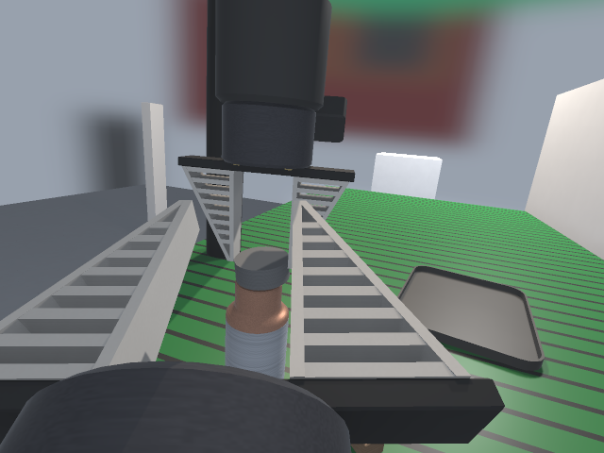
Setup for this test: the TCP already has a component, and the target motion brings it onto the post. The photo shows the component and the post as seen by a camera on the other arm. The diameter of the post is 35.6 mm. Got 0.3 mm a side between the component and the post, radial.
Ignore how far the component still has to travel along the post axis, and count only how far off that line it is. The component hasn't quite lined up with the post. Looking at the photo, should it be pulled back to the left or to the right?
It should be pulled back to the left.
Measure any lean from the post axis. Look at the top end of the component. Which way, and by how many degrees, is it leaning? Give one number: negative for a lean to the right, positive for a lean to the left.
+5°
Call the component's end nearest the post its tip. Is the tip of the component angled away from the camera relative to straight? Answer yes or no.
yes
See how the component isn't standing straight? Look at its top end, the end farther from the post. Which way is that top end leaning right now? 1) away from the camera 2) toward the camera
2
